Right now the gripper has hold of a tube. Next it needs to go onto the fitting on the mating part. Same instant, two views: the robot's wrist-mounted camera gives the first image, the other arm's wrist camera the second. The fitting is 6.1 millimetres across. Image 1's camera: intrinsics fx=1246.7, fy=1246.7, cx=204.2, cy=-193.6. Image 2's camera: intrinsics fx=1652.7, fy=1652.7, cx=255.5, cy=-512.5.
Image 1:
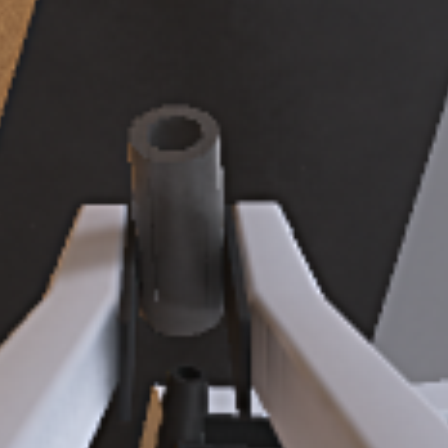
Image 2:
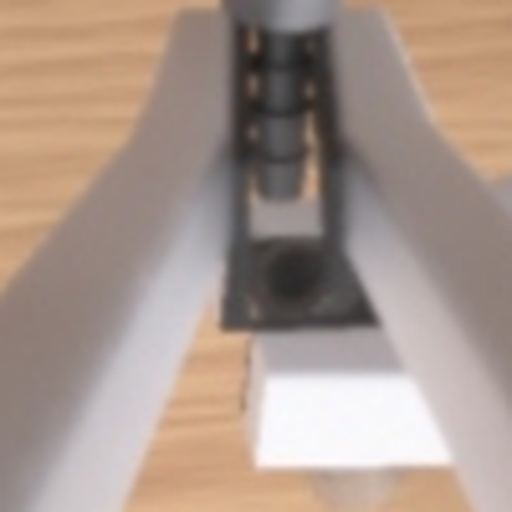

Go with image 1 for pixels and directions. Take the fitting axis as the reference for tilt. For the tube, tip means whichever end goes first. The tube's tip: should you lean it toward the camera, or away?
toward
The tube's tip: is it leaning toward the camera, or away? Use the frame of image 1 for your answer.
away
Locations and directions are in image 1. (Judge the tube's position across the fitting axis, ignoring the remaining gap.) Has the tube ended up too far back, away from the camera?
No
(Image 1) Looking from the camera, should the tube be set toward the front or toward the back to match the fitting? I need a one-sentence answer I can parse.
It should be set toward the back.
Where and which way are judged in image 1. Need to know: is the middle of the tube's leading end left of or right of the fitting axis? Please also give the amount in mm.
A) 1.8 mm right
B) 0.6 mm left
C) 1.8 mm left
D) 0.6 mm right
C
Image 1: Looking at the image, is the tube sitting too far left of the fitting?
Yes
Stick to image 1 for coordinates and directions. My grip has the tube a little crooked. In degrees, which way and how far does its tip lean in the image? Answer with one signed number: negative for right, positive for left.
-8°
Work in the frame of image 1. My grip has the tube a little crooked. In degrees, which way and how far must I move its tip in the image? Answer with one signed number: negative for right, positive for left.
8°
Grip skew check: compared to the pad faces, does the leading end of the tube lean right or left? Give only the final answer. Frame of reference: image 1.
right
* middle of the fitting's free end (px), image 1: [188, 373]
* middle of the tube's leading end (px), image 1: [182, 305]
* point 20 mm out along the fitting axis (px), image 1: [208, 219]
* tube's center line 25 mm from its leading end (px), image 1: [174, 139]
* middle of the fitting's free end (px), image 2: [279, 190]
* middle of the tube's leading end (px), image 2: [295, 273]
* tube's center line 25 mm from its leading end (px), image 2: [356, 461]
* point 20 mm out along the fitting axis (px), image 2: [275, 387]
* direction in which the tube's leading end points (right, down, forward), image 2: [-0.26, -0.92, -0.30]
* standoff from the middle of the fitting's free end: 9.7 mm
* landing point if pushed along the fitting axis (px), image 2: [296, 178]
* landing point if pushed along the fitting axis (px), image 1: [173, 381]
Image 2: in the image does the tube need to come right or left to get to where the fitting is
left
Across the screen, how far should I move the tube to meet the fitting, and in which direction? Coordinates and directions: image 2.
1.7 mm to the left
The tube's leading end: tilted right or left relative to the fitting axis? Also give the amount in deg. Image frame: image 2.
left, 15 degrees
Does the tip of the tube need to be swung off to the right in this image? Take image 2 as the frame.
Yes.
